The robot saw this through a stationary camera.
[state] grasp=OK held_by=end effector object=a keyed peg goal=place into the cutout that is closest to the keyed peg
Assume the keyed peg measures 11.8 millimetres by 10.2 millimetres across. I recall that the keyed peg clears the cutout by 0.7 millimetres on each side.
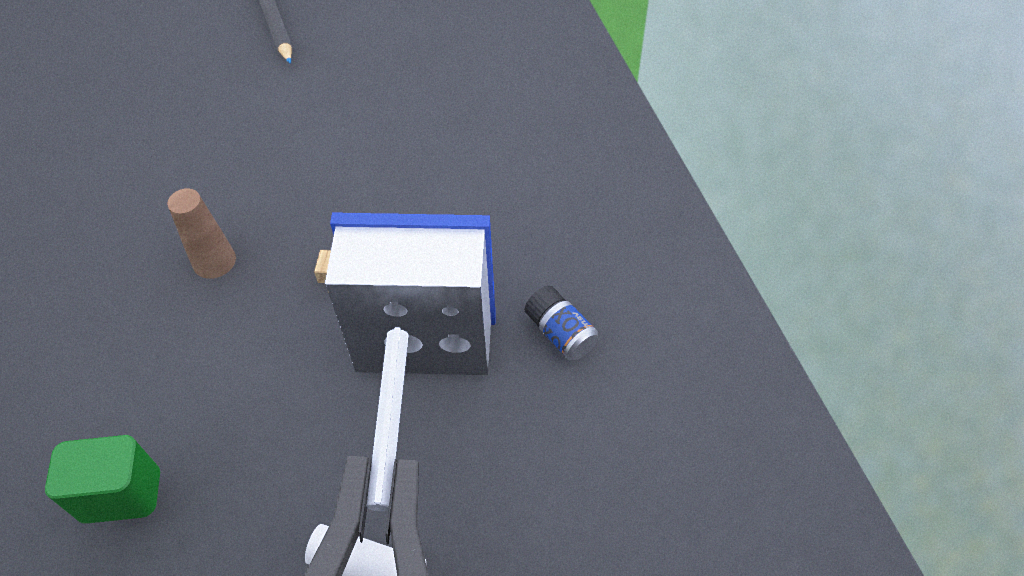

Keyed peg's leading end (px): [397, 333]
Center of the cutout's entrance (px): [395, 310]
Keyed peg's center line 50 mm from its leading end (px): [386, 431]
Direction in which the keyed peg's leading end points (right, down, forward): [0.03, -0.85, 0.52]
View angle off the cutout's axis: 58 degrees
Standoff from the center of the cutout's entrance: 0.0132 m
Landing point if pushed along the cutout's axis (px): [400, 310]

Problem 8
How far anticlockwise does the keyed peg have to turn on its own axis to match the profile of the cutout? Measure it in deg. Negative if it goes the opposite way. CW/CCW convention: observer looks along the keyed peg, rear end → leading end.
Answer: 6

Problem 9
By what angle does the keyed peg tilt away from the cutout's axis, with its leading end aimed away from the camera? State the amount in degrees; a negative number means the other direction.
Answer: -2

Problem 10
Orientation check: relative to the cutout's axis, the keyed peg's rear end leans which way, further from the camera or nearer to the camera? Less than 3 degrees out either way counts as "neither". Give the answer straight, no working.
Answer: neither

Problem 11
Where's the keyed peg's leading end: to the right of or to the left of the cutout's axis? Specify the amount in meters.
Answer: Right, 0.0026 m
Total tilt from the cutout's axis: 2 degrees
